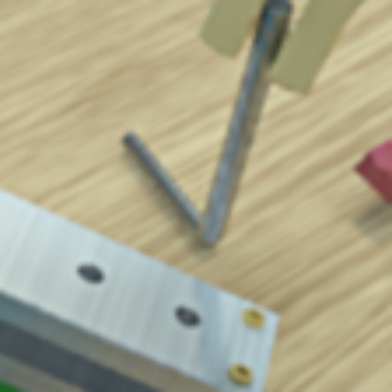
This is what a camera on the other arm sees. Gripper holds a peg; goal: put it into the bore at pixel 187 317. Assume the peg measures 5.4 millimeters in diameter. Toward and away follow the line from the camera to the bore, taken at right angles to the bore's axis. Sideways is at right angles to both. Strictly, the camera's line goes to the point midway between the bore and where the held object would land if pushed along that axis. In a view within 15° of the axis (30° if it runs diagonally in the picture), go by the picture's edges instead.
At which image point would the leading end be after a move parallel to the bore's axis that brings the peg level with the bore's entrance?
(197, 258)

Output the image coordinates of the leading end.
(210, 234)

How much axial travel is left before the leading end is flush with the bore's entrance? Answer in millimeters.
6.9 mm

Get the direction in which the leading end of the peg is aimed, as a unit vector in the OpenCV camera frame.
[-0.15, 0.60, 0.79]

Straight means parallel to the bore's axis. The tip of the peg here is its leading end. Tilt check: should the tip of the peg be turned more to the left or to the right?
left

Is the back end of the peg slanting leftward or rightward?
It slants leftward.

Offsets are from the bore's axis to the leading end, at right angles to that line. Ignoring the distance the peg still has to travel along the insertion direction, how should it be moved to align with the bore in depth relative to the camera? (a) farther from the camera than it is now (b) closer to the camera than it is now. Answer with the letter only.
b

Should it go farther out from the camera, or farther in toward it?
Farther in toward the camera, 18.8 mm.

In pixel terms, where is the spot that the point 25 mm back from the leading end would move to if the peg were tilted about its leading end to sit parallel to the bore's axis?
(262, 138)

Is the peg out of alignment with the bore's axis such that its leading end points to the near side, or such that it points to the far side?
far side

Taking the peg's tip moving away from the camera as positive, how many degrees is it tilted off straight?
12°
